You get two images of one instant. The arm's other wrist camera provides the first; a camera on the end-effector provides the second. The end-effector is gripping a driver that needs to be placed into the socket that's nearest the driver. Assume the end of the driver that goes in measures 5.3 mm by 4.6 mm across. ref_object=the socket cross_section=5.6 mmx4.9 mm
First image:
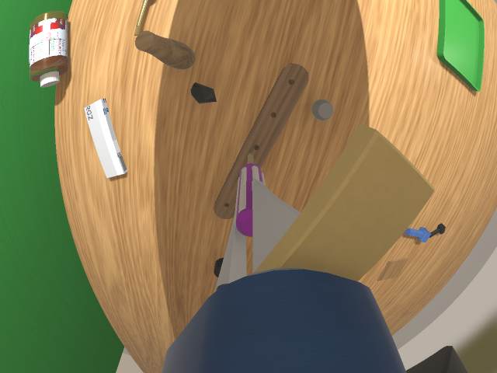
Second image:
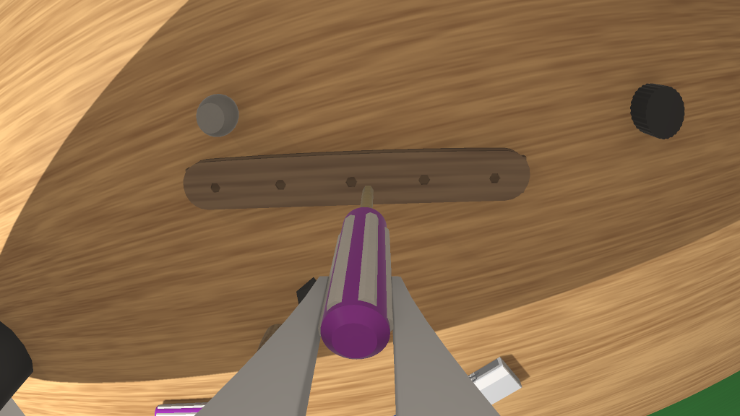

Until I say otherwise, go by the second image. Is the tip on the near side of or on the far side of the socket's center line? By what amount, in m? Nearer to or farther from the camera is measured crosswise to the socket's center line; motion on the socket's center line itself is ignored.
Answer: far side, 0.0007 m

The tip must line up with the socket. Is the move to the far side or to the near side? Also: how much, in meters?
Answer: near side, 0.0007 m

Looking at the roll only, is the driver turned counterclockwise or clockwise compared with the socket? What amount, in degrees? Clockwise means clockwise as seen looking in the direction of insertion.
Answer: clockwise, 1.5 degrees
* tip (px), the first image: [250, 155]
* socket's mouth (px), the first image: [256, 147]
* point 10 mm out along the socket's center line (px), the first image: [256, 150]
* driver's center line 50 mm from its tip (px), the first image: [251, 175]
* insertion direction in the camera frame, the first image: [0.00, -0.43, 0.90]
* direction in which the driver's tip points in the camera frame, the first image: [0.00, -0.43, 0.90]
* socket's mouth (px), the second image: [351, 182]
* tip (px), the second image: [368, 189]
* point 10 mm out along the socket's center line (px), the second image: [349, 188]
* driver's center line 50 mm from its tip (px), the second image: [364, 231]
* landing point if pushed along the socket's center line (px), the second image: [368, 186]
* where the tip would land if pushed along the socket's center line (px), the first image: [250, 153]

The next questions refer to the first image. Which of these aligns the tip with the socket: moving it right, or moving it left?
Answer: right

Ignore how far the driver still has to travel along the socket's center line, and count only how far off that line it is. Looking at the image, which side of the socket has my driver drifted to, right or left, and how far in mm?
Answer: Left, 6.4 mm

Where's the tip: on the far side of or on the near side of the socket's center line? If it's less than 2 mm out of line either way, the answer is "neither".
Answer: far side

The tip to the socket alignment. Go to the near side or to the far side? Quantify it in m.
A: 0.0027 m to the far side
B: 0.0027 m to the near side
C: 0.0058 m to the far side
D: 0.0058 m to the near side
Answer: D
